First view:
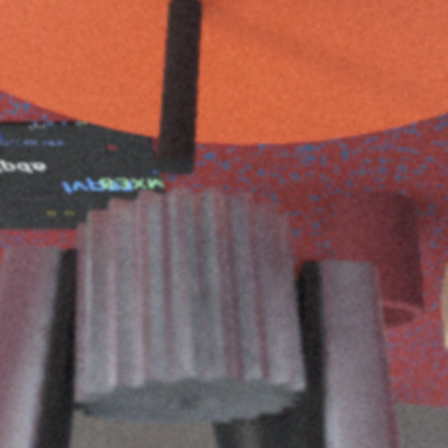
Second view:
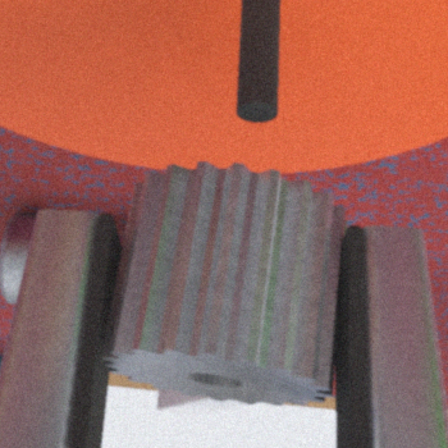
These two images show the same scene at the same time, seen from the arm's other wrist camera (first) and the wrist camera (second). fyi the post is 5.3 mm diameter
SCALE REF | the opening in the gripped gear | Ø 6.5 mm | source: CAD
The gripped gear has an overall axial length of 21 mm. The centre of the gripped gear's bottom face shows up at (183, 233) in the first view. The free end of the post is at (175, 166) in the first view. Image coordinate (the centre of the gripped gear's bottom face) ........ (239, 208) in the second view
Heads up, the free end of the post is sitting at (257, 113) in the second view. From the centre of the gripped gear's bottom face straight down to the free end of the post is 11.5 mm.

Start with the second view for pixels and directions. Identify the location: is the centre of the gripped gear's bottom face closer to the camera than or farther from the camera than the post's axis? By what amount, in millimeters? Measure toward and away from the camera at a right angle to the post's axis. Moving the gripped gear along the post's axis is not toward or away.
Farther, 4.0 mm
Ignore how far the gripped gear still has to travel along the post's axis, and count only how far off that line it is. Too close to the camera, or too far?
Too far.
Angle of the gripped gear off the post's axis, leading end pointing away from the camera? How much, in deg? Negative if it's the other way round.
0
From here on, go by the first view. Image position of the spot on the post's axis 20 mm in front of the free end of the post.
(166, 307)
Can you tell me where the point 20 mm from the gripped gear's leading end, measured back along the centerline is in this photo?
(190, 393)
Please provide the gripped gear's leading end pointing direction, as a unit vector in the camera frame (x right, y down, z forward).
[-0.05, -0.90, 0.44]
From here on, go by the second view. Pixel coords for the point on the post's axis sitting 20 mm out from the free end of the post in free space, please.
(251, 264)
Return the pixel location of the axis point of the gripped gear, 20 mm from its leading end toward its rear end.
(216, 370)
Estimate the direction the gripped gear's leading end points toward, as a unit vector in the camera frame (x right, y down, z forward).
[0.14, -0.89, 0.43]
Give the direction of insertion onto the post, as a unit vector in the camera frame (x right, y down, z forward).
[0.05, -0.90, 0.44]
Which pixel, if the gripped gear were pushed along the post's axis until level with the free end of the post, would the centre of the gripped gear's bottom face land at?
(243, 127)
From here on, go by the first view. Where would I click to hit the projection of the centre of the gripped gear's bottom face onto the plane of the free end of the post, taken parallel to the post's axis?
(187, 153)
